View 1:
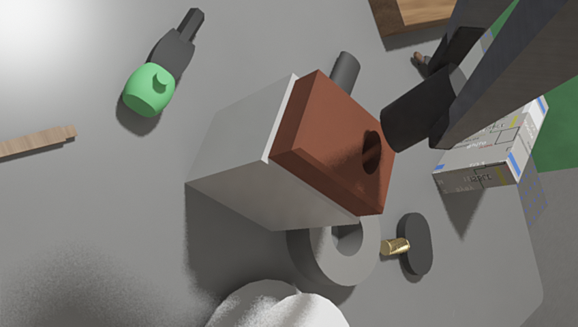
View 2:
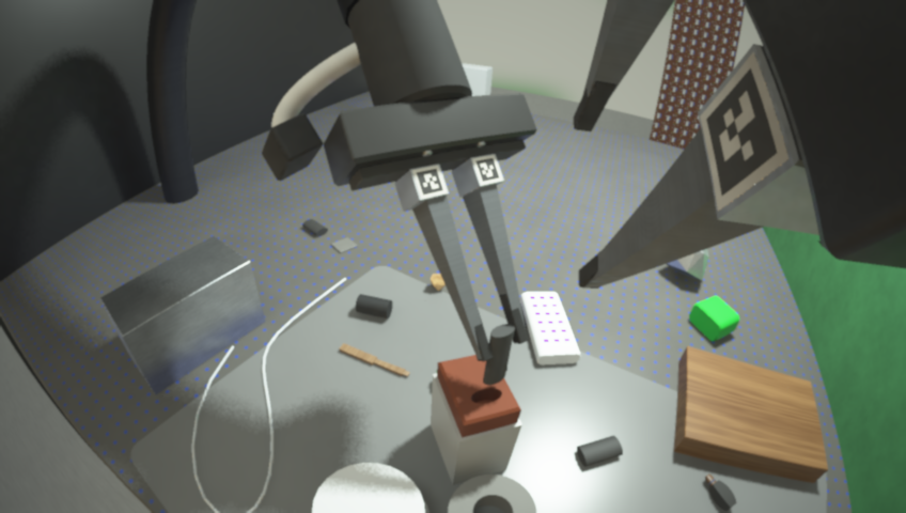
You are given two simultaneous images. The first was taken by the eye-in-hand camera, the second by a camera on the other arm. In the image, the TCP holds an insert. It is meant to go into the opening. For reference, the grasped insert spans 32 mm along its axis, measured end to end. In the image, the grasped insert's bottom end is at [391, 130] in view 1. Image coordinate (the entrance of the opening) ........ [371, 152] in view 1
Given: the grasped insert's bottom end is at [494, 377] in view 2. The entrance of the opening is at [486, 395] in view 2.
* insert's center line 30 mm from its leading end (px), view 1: [455, 91]
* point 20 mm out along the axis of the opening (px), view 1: [415, 141]
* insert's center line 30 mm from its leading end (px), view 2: [502, 334]
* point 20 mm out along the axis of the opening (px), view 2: [490, 374]
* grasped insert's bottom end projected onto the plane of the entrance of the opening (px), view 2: [491, 389]
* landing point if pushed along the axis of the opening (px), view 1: [368, 136]
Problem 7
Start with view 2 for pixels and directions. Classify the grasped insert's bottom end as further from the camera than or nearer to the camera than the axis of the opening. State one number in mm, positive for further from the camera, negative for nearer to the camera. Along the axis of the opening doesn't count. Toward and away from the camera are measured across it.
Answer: +6
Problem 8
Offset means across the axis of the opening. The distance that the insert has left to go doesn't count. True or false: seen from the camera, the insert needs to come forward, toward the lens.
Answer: True
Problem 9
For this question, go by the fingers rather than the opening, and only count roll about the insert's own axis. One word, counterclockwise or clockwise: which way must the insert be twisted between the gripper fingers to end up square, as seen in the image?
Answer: clockwise
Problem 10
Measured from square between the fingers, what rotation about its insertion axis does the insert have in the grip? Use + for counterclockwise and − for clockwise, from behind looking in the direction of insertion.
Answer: 14°
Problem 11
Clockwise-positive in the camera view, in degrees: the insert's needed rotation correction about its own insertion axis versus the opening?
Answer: 29°
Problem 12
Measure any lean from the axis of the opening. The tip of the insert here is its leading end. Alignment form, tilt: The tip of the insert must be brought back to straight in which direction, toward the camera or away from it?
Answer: The tip must be brought back 13° away from the camera.
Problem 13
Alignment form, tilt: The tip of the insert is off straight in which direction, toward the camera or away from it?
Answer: The tip is off straight by 13° toward the camera.
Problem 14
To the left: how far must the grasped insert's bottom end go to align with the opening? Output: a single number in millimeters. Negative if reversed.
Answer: +2
